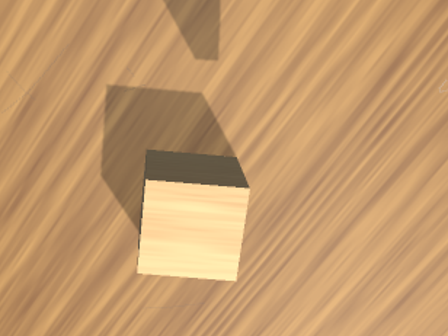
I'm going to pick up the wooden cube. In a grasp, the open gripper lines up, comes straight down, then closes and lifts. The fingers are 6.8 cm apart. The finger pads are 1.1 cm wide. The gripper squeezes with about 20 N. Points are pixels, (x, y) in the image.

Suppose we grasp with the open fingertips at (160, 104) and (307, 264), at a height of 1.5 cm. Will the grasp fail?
Yes.
